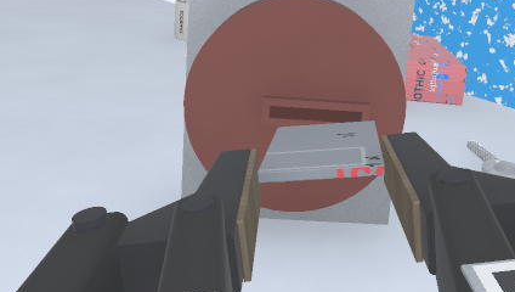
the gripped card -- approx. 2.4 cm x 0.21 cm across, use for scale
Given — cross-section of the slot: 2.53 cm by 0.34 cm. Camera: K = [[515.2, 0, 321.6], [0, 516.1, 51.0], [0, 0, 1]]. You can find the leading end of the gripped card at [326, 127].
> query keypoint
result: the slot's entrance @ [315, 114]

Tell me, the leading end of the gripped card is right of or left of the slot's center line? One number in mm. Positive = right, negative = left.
2
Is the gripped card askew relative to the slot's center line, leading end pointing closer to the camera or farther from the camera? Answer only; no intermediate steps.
Farther
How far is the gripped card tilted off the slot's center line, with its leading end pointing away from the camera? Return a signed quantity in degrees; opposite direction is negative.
5
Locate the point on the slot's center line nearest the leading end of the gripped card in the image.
[318, 130]
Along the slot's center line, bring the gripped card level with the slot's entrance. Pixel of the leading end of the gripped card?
[323, 112]
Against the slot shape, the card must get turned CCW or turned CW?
CW
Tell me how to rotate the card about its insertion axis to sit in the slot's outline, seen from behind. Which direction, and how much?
Clockwise, 10 degrees
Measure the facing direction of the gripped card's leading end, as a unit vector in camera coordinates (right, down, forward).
[0.04, -0.13, 0.99]
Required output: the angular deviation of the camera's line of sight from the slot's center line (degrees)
18°
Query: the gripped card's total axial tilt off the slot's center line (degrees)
7°
